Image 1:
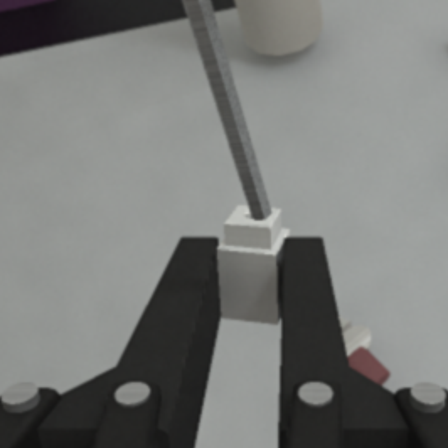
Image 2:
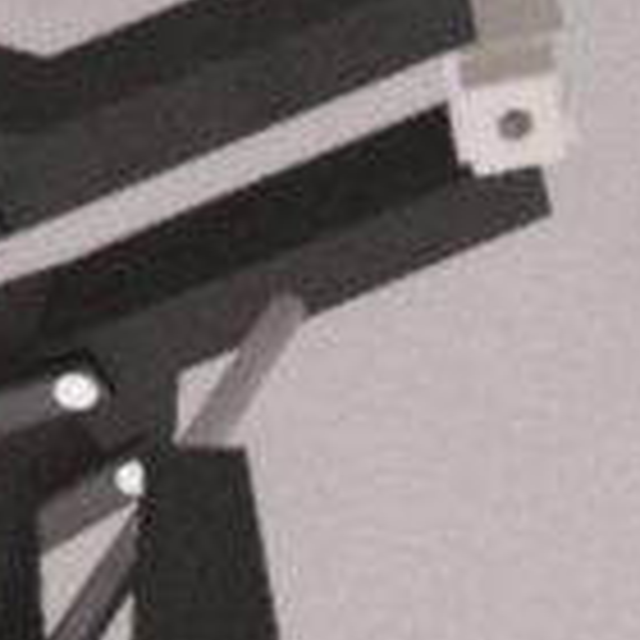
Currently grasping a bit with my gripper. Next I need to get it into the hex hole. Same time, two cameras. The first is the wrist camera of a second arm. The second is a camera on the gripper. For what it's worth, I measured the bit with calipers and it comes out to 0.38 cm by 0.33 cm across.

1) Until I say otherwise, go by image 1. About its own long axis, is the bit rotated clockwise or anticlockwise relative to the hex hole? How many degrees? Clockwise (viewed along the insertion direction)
Can't tell exactly from this view: probably between 17° clockwise and 12° anticlockwise. I'd look again from closer, or from another side.
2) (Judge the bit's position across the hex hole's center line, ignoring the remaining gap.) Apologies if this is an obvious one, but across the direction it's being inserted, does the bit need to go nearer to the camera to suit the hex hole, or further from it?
further
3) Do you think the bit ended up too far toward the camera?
Yes
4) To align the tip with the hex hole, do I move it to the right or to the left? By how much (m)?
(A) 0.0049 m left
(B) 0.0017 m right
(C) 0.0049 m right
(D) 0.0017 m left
D
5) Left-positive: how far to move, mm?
1.7 mm
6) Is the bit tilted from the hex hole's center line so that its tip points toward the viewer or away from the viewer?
away
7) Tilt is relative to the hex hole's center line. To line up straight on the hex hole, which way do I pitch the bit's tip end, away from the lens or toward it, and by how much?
Toward the lens, 13°
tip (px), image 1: x=261, y=215
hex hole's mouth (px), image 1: x=253, y=214
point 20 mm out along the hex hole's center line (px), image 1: x=249, y=125
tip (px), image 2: x=288, y=308
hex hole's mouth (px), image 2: x=515, y=125
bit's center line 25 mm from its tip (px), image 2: x=202, y=442
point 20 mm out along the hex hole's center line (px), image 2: x=533, y=233
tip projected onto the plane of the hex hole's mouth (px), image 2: x=290, y=243
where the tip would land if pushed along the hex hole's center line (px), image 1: x=263, y=276
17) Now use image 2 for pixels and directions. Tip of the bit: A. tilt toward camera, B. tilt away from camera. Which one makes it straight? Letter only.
A
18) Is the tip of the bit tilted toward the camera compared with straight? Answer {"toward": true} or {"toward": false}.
{"toward": false}
